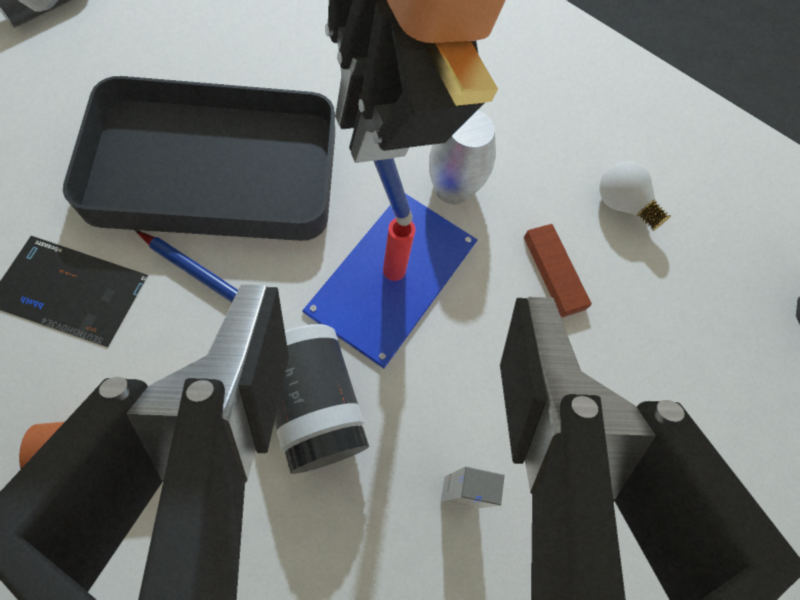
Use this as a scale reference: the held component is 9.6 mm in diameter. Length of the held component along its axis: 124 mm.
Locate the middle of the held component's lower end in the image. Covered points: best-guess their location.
(404, 218)
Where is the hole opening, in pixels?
(402, 228)
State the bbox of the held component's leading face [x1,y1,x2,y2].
[398, 212, 411, 224]
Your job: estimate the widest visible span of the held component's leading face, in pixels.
13 px
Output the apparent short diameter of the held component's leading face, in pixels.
12 px
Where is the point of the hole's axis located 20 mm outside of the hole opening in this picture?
(405, 211)
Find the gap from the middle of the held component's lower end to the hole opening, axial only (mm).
6 mm
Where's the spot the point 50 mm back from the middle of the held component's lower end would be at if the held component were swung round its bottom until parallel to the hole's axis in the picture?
(414, 169)
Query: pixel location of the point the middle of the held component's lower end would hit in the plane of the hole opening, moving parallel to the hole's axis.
(403, 223)
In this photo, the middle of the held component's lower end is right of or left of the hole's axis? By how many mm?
Right, 1 mm
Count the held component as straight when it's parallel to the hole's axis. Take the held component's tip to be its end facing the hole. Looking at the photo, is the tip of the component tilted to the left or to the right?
To the right.
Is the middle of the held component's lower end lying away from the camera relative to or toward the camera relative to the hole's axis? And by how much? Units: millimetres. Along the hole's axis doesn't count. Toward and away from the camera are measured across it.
Away, 4 mm
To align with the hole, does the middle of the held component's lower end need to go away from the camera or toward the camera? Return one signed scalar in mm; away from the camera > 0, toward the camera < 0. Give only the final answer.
-4
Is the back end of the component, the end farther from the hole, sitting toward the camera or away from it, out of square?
Toward the camera
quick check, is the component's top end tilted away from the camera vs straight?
no
